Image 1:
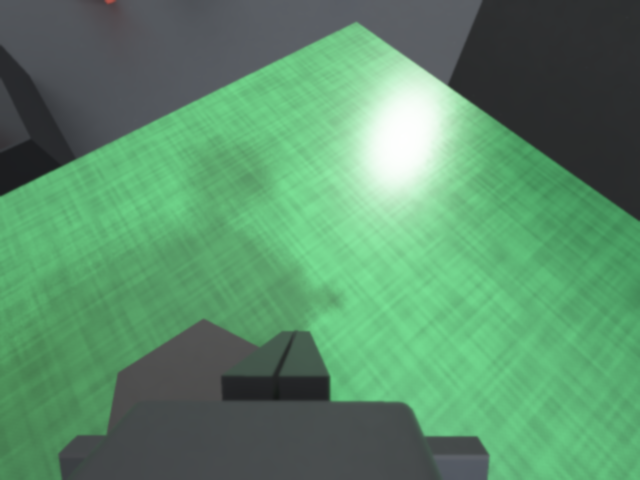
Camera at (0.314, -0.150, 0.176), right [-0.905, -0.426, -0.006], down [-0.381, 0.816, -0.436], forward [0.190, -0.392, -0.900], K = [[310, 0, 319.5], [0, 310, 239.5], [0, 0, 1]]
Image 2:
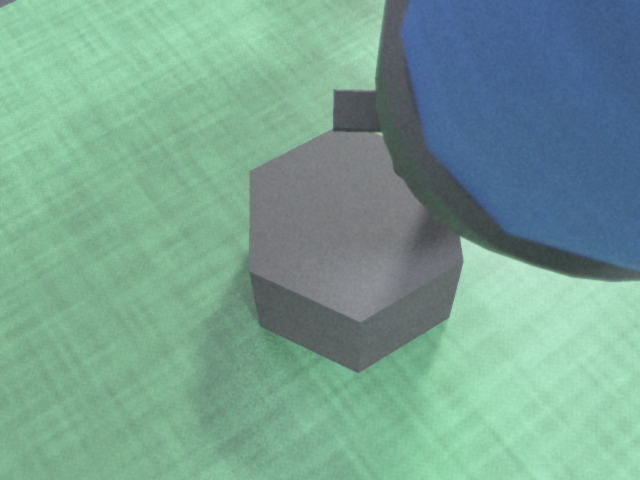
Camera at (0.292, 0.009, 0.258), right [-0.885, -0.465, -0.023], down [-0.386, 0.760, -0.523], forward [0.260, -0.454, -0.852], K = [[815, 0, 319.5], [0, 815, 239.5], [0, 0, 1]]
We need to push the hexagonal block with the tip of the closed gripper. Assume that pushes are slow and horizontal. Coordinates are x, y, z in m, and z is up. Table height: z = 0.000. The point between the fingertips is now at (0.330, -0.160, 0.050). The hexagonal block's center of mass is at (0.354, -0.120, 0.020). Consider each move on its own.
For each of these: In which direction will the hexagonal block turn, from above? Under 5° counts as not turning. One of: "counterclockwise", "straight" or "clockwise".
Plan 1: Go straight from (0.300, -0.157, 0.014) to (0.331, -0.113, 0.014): clockwise
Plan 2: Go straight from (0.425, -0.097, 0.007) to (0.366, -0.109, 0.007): counterclockwise
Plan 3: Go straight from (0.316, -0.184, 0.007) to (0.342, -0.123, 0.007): clockwise
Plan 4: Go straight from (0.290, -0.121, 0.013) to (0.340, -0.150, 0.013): counterclockwise
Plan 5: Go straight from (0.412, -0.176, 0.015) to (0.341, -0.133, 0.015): clockwise
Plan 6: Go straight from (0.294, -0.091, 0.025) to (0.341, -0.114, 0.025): straight
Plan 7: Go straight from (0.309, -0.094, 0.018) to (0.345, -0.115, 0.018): straight
